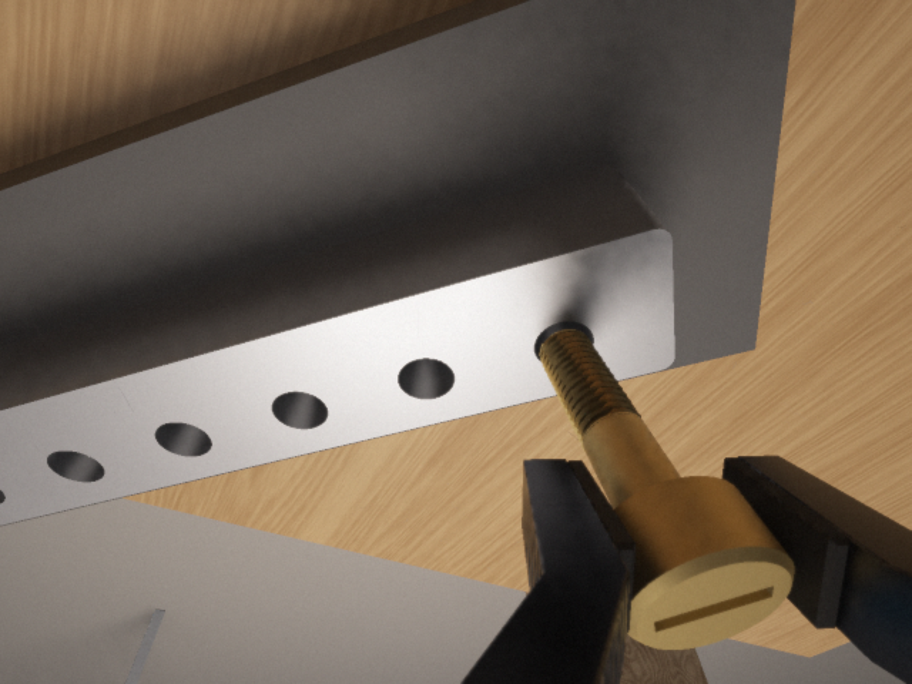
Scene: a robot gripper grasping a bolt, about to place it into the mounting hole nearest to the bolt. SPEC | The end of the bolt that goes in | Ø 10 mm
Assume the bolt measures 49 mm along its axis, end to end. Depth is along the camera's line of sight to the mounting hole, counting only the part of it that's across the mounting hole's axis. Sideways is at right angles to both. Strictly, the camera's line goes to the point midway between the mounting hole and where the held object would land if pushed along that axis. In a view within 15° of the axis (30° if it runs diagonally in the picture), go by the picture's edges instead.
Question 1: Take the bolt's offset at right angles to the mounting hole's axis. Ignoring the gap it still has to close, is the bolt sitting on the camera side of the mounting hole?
Yes

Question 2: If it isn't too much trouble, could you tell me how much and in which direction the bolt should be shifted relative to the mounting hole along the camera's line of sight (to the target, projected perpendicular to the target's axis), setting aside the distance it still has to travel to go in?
1 mm away from the camera

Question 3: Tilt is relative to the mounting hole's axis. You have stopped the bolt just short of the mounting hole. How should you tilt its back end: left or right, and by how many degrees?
Left, 8°

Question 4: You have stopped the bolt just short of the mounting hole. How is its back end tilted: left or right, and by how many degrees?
Right, 8°

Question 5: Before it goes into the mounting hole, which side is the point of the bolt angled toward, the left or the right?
It's angled toward the left.

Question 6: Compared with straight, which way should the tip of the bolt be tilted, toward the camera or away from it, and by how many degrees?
Toward the camera, 3°

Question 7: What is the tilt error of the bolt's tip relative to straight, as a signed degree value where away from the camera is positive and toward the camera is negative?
+3°

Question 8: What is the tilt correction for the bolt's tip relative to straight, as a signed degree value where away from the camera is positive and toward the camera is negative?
-3°
